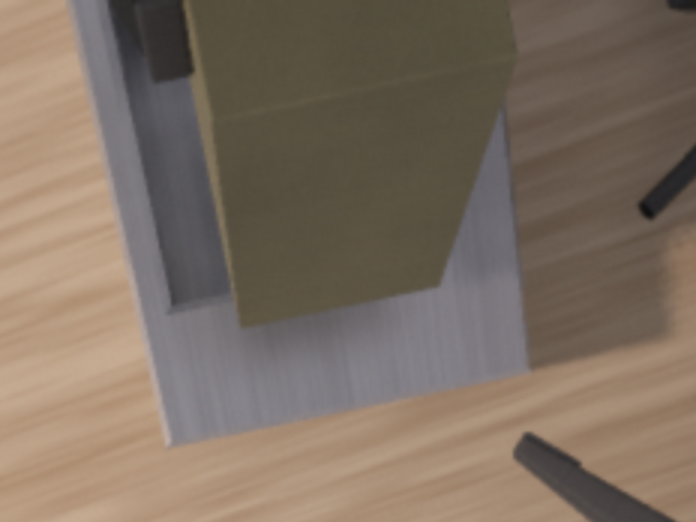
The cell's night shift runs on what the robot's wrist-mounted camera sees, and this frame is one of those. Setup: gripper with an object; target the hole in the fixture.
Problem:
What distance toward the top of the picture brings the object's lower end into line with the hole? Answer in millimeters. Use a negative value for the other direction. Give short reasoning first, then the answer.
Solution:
Lower end at (311, 168), hole at (236, 137)
Gap along the axis ≈ 23.3 mm
Pushed straight in, it lands at (303, 196)
Its miss has a component of 58.3 px toward the bottom of the picture
Scale that way ≈ 5.11 px/mm
Offset = 58.3 / 5.11 = 11.4 mm
Final answer: 11.4

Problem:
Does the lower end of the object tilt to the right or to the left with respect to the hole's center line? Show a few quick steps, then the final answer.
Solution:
Lower end at (311, 168)
30 mm back along its center line: (314, 60)
If it were straight, that would be at (324, 121)
The difference has a component of 10.1 px to the left
At about 5.91 px/mm, that's 10.1 / 5.91 = 1.7 mm
Its top leans asin(1.7 / 30) = 3° that way, so its lower end points to the right
Final answer: right

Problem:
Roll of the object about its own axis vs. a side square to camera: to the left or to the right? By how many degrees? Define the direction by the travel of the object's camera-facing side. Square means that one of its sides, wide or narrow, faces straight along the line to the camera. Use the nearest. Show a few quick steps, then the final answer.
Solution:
Across its lower end, its midline runs from (212, 189) to (411, 147)
Square to the camera, that would run from (210, 166) to (412, 170)
So it's rolled about 13° to the right
Final answer: right, 13°

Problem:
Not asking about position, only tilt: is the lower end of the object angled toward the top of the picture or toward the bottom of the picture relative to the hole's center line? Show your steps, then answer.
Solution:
Lower end at (311, 168)
30 mm back along its center line: (314, 60)
If it were straight, that would be at (324, 121)
The difference has a component of 63.0 px toward the top of the picture
At about 6.92 px/mm, that's 63.0 / 6.92 = 9.1 mm
Its top leans asin(9.1 / 30) = 18° that way, so its lower end points toward the bottom of the picture
Final answer: down
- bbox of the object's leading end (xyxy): [183, 5, 439, 329]
